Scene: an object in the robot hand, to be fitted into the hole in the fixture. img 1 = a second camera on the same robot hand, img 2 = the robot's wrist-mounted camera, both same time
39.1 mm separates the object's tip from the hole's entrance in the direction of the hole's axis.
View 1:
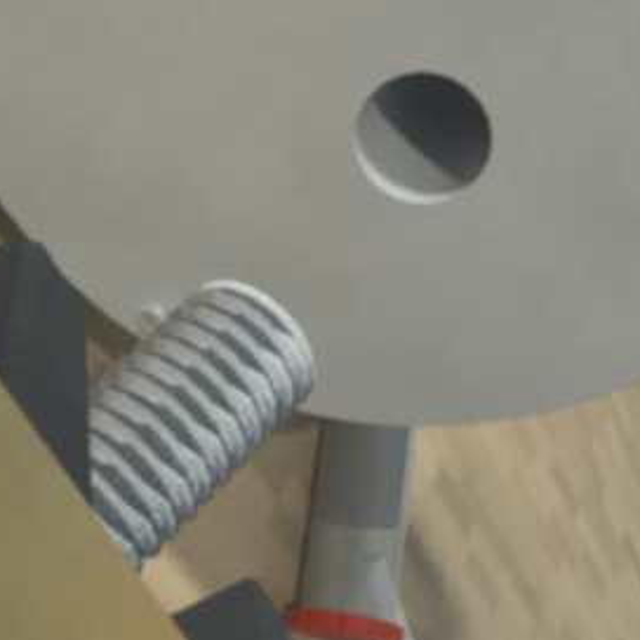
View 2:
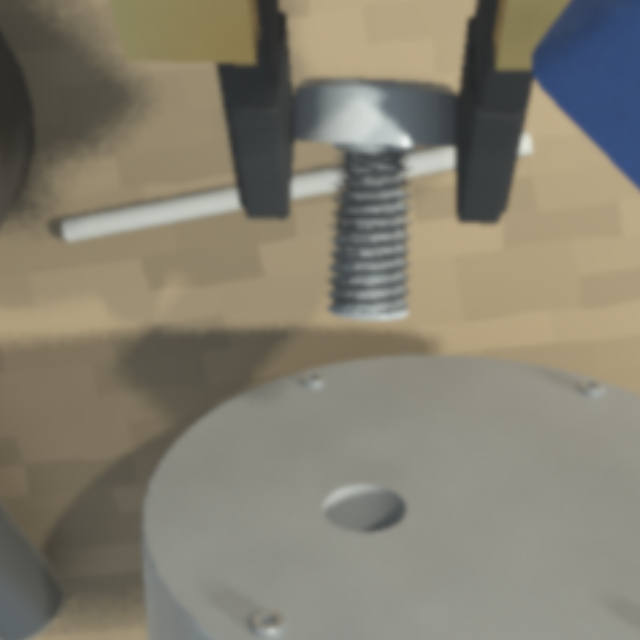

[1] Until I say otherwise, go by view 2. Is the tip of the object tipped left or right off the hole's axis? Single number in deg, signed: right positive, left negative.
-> -1
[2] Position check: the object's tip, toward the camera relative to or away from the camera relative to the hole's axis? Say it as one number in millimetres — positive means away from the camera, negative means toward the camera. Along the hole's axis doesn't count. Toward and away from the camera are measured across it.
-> 4
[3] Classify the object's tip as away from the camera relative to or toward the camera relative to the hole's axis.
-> away
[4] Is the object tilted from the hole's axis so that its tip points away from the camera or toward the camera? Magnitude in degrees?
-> toward, 13°
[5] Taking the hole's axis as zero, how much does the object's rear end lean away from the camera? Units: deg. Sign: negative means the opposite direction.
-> 13
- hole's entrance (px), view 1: (420, 140)
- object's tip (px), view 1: (253, 342)
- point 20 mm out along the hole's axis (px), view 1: (357, 230)
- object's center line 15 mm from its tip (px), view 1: (158, 436)
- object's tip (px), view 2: (367, 313)
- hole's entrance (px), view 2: (364, 507)
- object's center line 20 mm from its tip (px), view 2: (371, 206)
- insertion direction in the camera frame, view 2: [-0.02, 0.95, 0.30]
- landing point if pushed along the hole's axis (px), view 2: (364, 496)
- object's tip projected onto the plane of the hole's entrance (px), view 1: (390, 153)
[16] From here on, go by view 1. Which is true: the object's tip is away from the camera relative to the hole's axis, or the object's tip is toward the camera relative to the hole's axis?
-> away
